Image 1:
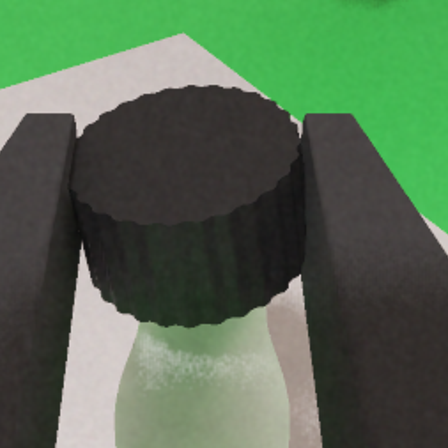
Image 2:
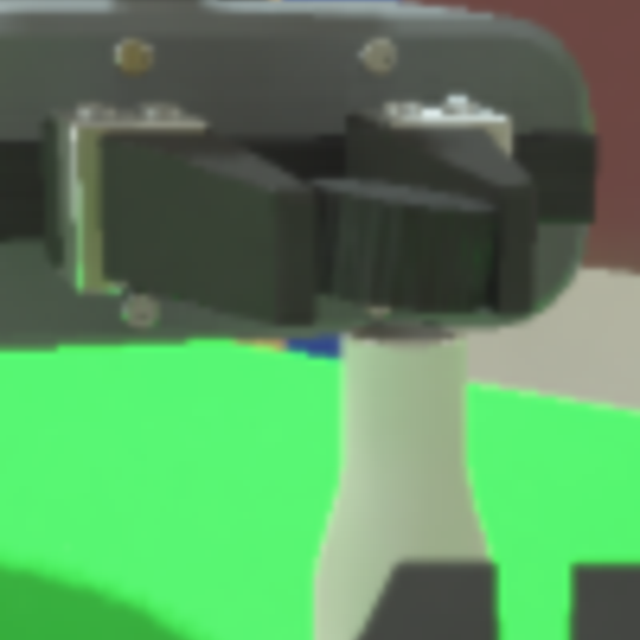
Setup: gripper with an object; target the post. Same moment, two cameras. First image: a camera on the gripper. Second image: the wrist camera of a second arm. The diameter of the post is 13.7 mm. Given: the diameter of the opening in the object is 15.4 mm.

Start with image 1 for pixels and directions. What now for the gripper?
Swing the object's tail end 8° to the right, pivoting on its leading end. Shift the object 0.0078 m away from the viewer. Then guide it straight on.
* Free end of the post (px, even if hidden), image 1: [204, 216]
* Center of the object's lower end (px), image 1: [198, 246]
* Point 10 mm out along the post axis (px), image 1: [205, 136]
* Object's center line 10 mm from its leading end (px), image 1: [184, 161]
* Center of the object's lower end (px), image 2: [390, 295]
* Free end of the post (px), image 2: [405, 333]
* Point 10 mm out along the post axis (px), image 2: [405, 242]
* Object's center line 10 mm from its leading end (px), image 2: [402, 207]
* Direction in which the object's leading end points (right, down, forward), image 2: [-0.15, 0.96, 0.22]
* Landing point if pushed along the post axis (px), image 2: [390, 320]
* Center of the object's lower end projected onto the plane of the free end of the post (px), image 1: [198, 268]

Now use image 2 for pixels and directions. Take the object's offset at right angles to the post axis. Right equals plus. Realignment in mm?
1.7 mm

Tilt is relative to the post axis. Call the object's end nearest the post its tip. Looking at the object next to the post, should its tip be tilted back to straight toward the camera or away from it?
Its tip should be tilted back away from the camera.

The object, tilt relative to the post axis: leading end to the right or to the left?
Left

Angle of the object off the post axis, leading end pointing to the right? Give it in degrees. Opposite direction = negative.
-8
